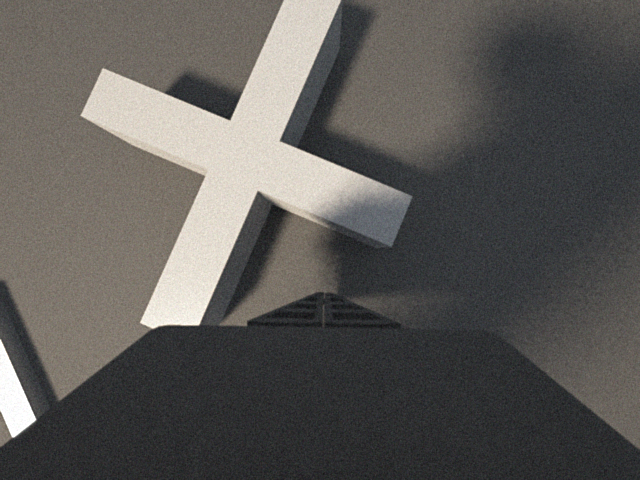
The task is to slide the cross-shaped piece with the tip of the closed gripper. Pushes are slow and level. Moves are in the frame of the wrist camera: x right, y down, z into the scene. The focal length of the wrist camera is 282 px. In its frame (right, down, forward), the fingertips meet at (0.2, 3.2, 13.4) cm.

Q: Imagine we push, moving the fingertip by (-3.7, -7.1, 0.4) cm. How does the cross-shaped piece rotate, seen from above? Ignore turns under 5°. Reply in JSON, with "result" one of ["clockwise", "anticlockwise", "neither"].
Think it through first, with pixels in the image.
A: The push goes from (323, 307) to (248, 158).
In the image, it goes mostly up.
The center of mass is at (253, 167).
The push's line passes through the center of mass.
Pushing up, through the center of mass, slides it with almost no turn.
Answer: {"result": "neither"}

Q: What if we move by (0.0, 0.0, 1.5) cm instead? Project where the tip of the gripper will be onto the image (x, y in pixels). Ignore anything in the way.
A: (323, 300)

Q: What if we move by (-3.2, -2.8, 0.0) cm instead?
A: (255, 247)

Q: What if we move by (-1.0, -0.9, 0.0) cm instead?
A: (303, 287)

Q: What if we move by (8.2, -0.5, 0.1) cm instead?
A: (496, 296)

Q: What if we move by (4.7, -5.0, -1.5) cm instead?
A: (436, 195)

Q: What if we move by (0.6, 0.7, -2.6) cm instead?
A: (340, 340)

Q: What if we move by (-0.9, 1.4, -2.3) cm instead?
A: (301, 357)
